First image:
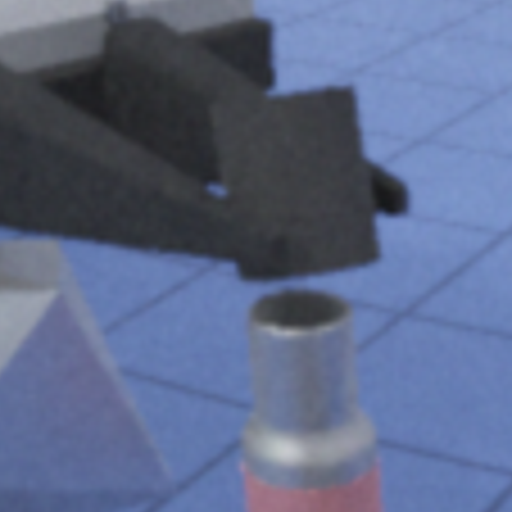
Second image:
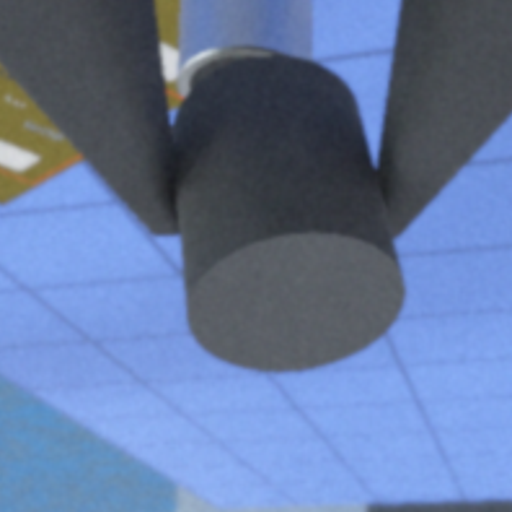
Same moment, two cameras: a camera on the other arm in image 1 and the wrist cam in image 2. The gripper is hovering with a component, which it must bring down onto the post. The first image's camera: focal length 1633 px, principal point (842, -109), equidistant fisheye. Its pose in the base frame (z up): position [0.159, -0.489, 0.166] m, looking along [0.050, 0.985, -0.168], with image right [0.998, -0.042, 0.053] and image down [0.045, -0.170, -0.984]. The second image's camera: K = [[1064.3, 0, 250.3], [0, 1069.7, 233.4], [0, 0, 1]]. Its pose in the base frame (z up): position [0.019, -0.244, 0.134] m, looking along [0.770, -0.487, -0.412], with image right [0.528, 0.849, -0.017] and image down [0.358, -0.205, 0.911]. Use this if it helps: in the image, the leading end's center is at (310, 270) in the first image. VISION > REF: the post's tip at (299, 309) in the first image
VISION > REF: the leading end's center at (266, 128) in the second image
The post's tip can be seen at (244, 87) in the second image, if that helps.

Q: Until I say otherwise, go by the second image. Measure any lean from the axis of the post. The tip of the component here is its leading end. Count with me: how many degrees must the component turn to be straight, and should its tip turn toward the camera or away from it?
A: 17.9 degrees, toward the camera.
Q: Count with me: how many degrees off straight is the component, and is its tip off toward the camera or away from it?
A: 17.9 degrees, away from the camera.
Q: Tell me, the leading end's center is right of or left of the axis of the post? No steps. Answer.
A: Right
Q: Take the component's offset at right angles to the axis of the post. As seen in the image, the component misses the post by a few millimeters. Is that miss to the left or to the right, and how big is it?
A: To the right, 2.3 mm
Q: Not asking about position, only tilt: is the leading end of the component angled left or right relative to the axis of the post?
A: Left
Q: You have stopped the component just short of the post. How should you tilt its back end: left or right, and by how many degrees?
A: Left, 6.8°
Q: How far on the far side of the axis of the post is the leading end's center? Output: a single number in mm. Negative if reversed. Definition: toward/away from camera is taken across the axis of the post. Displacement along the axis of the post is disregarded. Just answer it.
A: 0.1
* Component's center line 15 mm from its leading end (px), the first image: (292, 158)
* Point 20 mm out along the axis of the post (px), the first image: (291, 168)
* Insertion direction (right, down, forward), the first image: [-0.05, 0.98, 0.17]
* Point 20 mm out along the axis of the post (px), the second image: (240, 262)
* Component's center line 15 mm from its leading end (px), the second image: (284, 236)
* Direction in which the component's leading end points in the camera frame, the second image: [-0.10, -0.74, 0.67]
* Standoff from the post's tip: 5.0 mm
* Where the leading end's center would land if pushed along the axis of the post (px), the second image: (266, 87)
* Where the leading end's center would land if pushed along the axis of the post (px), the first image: (312, 304)
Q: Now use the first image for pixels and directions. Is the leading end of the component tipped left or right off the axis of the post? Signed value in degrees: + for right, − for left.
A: 6.4
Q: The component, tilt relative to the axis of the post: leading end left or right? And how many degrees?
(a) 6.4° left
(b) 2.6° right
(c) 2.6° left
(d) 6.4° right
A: d
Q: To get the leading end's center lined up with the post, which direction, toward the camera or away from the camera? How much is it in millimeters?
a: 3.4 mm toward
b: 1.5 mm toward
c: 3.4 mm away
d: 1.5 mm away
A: b
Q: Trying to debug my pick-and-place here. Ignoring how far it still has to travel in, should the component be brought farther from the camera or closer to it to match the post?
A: Closer
